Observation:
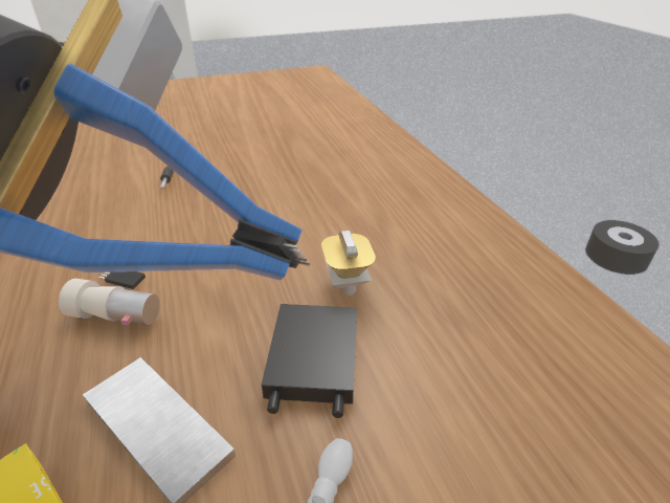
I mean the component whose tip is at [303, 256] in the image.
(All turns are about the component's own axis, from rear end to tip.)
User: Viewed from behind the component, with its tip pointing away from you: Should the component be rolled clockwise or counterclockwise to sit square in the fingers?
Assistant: Clockwise
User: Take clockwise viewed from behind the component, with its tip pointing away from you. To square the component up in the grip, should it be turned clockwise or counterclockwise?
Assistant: Clockwise
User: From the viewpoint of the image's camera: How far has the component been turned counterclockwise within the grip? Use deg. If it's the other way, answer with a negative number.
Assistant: -16
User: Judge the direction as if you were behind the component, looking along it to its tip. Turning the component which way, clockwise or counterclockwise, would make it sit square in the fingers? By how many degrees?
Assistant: Clockwise, 16°
